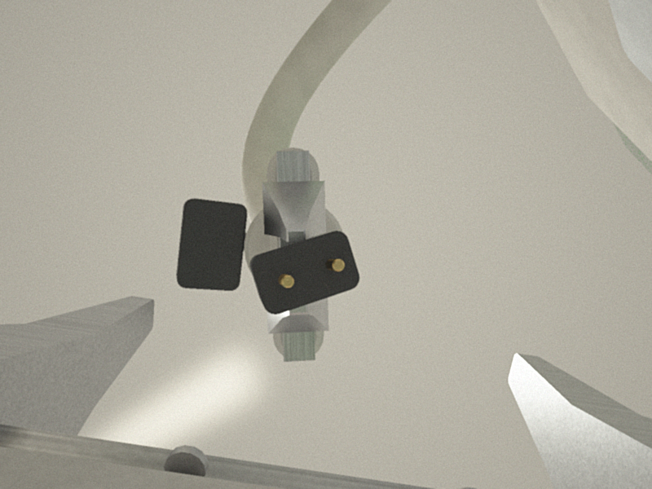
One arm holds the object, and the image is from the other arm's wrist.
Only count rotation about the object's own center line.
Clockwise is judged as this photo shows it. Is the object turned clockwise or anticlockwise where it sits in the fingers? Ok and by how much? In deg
anticlockwise, 15°
